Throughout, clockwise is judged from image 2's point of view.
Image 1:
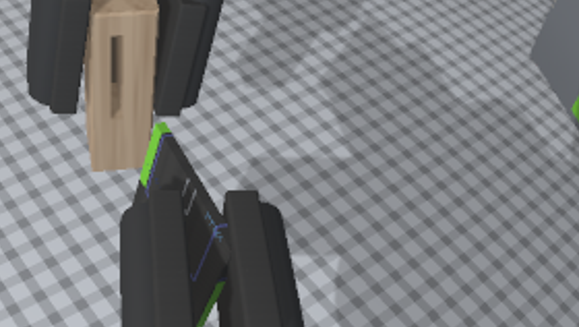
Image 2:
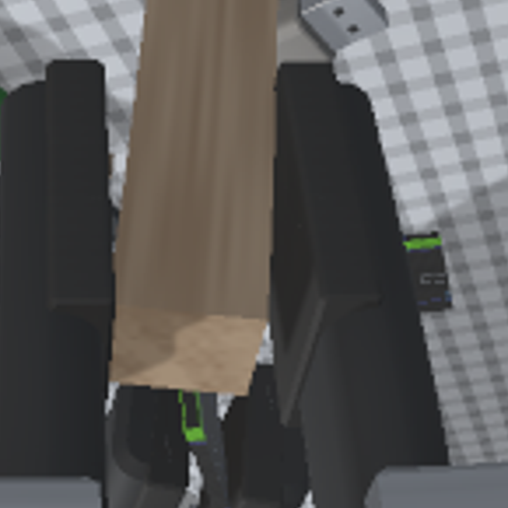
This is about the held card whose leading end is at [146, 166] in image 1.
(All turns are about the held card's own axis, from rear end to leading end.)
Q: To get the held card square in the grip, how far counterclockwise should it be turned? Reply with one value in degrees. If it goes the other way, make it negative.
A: -10.9
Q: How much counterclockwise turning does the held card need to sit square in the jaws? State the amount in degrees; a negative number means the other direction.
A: -10.9
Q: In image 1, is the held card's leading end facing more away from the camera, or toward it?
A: Away
